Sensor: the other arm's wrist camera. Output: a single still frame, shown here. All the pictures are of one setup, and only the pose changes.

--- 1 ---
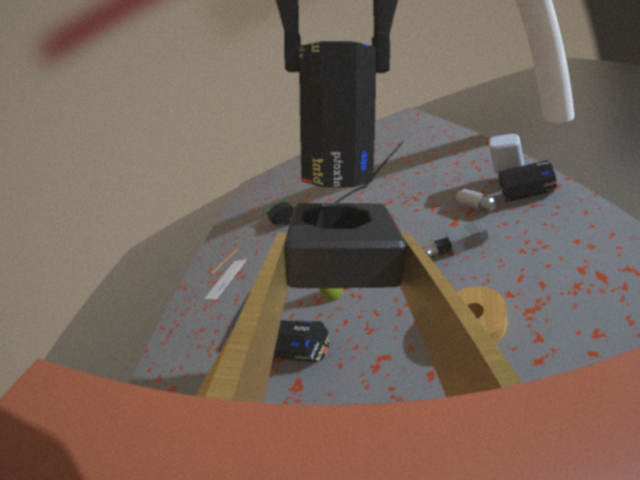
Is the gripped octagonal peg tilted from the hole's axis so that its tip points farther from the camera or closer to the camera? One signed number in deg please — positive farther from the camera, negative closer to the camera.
0

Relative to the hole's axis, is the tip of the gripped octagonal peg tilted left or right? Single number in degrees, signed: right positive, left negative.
0

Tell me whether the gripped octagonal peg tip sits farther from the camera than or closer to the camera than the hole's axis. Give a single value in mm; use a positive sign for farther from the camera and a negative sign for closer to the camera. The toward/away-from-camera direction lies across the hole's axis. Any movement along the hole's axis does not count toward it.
0.0

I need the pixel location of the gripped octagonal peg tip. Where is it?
(336, 178)

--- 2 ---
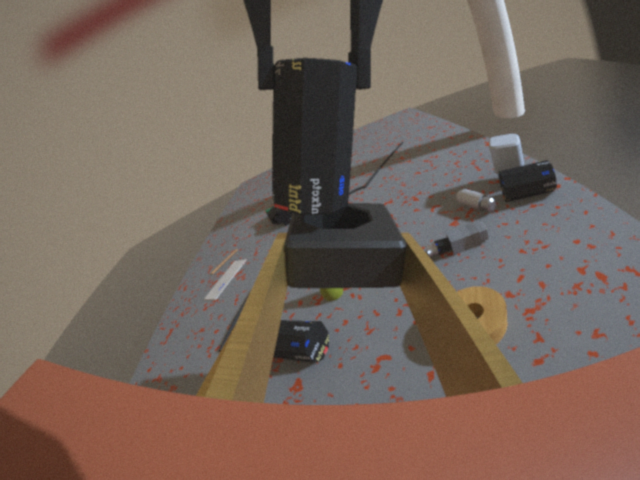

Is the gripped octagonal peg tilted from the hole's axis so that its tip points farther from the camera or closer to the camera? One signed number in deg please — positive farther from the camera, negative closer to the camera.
0

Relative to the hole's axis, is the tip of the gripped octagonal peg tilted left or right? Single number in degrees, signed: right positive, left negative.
-3

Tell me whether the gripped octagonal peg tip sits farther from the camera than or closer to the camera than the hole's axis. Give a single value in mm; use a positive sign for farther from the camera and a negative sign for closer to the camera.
-9.7

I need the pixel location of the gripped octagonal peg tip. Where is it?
(309, 202)

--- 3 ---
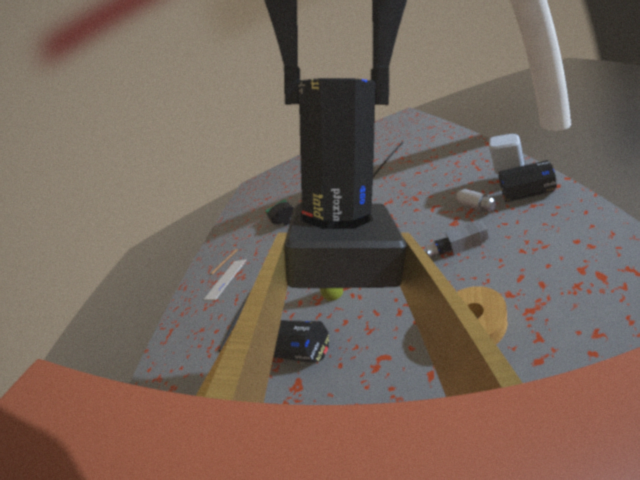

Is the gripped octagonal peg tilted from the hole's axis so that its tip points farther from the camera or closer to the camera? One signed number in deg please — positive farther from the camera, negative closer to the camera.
0

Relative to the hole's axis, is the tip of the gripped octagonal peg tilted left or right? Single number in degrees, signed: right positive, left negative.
0

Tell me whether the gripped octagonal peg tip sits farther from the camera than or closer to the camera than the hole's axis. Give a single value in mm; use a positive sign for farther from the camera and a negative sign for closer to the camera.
0.0

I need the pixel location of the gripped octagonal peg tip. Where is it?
(336, 209)

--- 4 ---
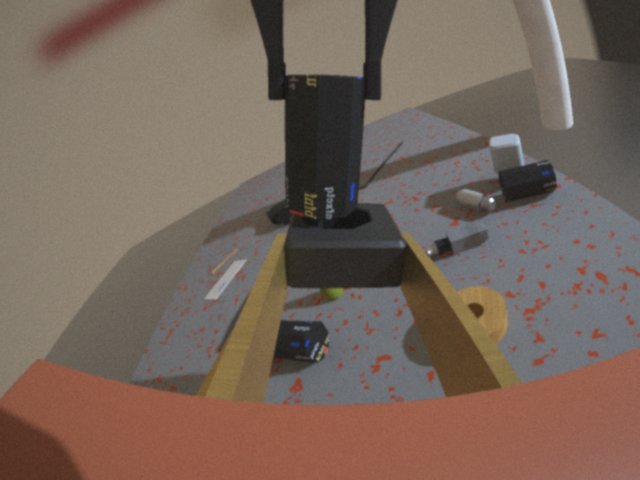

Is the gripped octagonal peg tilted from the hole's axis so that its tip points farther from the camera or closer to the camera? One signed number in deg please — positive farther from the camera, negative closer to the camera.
4

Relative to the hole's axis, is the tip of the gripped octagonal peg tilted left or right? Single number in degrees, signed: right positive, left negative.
-2

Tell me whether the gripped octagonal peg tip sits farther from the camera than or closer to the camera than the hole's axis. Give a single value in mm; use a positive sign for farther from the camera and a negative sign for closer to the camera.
-0.4

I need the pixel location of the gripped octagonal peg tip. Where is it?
(320, 205)
